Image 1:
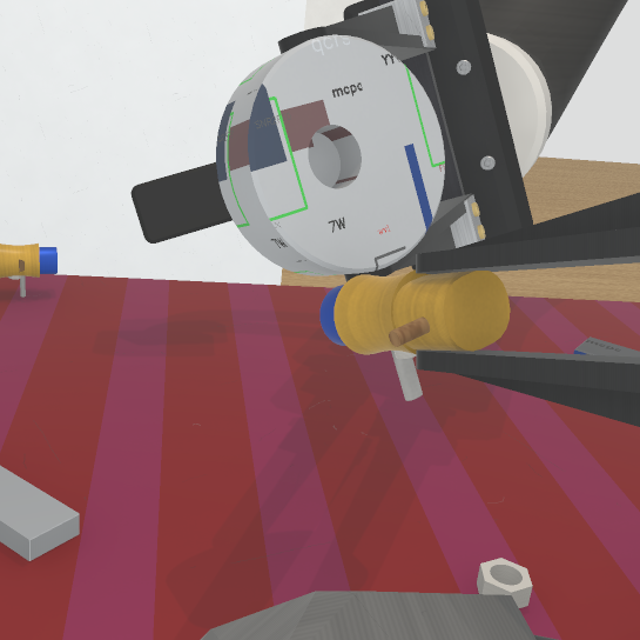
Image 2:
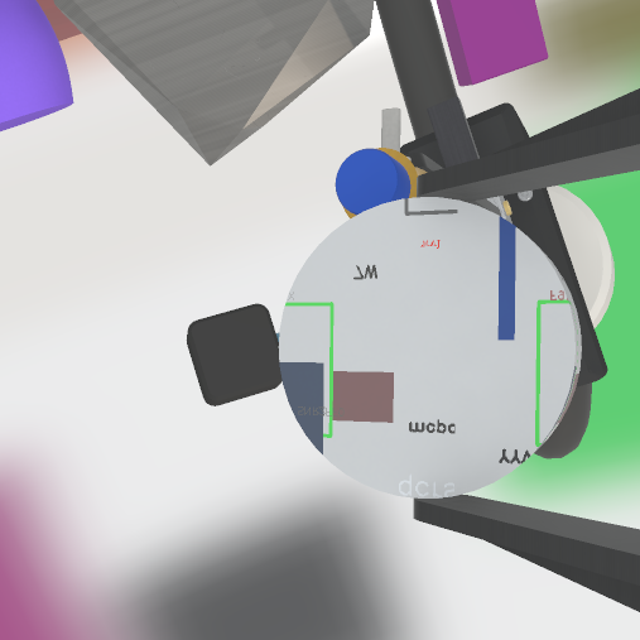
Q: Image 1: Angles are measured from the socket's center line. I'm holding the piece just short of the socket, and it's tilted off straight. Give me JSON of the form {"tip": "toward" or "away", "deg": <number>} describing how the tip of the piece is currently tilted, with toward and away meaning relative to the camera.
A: {"tip": "toward", "deg": 1.7}

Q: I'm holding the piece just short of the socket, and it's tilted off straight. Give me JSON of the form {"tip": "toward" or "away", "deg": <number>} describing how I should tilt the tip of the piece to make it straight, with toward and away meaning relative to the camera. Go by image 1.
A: {"tip": "away", "deg": 1.7}

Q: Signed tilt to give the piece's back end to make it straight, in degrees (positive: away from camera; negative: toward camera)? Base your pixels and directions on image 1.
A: -1.7°

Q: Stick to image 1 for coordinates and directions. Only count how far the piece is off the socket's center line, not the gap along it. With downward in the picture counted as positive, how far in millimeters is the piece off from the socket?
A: +33.3 mm
